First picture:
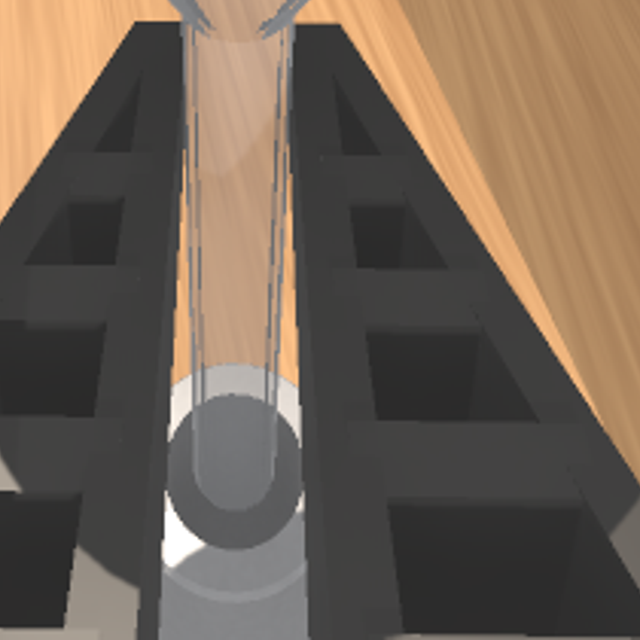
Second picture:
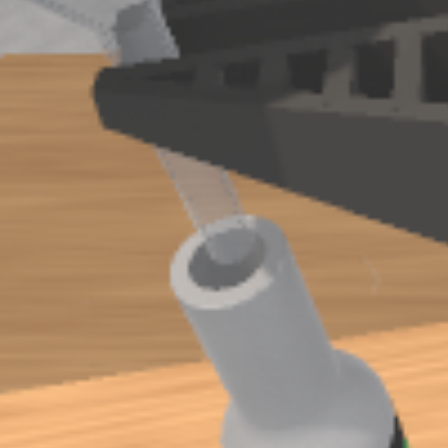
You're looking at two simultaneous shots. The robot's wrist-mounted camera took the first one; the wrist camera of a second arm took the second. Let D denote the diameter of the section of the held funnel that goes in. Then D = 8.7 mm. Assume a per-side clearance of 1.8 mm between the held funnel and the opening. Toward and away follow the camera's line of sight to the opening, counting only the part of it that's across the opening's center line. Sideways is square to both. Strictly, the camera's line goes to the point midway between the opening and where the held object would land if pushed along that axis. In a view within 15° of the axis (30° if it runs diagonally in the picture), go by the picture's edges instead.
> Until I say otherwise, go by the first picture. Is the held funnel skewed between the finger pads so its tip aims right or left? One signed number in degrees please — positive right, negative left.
0

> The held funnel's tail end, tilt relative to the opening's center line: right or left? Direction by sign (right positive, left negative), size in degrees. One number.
0

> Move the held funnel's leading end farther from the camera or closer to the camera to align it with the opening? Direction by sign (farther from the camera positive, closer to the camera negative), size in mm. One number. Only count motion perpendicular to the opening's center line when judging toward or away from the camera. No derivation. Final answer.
2
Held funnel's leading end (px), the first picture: (234, 464)
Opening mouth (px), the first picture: (234, 466)
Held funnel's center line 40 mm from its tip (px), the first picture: (237, 55)
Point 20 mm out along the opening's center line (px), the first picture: (235, 277)
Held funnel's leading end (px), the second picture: (232, 246)
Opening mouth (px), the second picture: (227, 258)
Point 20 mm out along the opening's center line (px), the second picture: (183, 165)
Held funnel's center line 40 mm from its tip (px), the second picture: (137, 41)
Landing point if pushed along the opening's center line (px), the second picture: (237, 257)
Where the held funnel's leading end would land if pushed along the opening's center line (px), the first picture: (234, 487)
